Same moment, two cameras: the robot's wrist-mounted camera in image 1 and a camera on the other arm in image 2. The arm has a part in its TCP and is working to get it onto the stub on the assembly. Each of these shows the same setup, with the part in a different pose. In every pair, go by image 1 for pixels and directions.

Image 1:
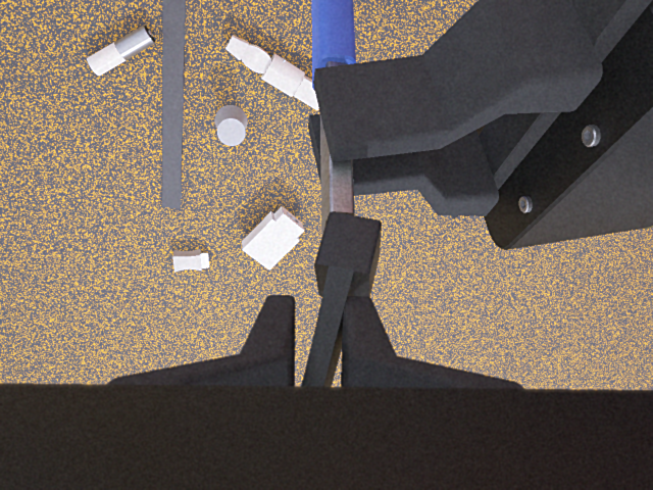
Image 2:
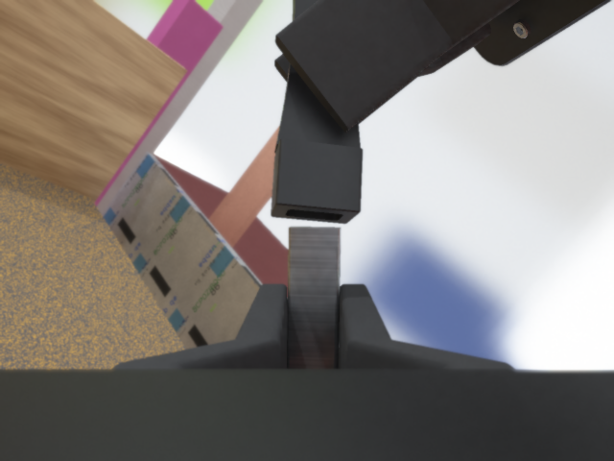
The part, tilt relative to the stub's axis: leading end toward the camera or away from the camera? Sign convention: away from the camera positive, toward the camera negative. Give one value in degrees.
5

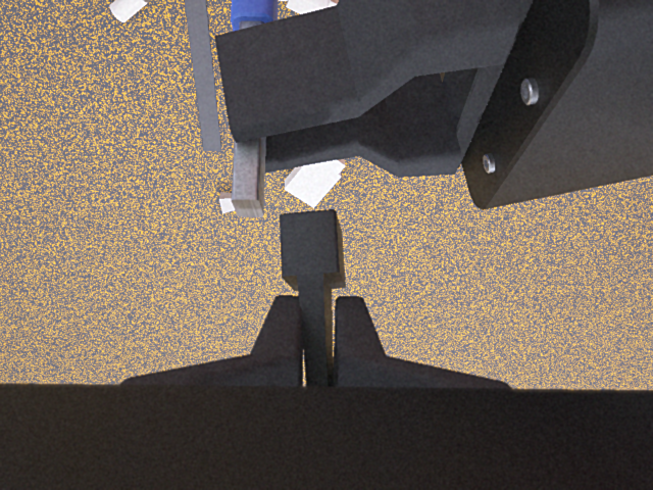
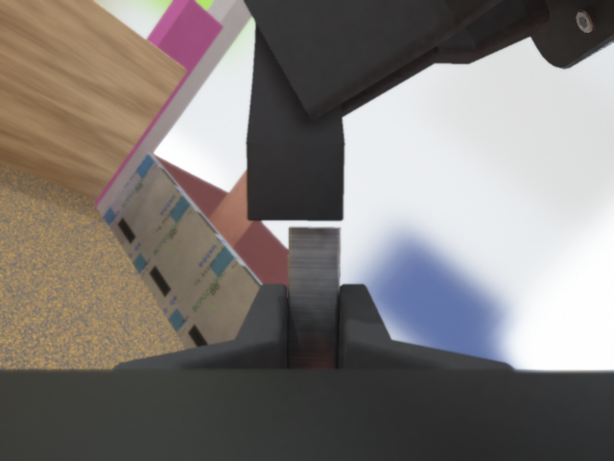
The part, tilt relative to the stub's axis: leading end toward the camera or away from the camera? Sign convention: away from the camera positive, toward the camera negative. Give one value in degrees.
0

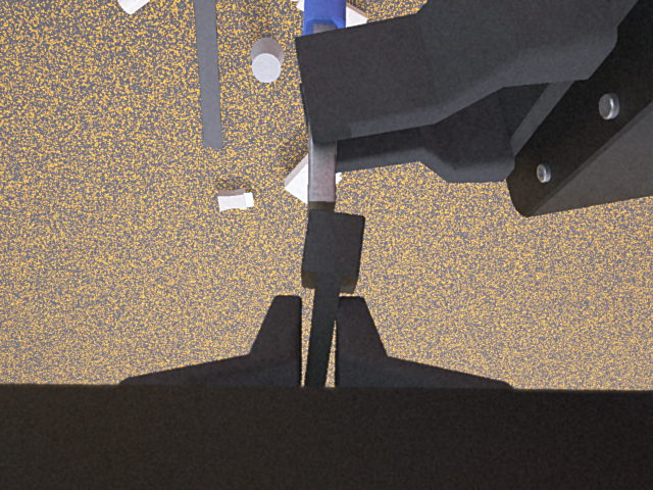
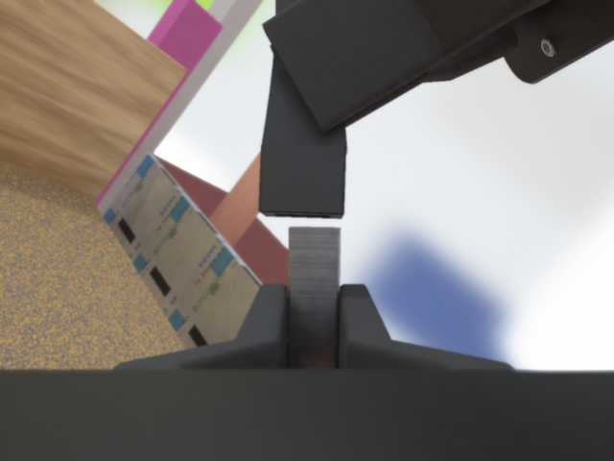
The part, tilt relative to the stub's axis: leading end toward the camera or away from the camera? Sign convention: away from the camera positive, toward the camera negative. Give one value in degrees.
1
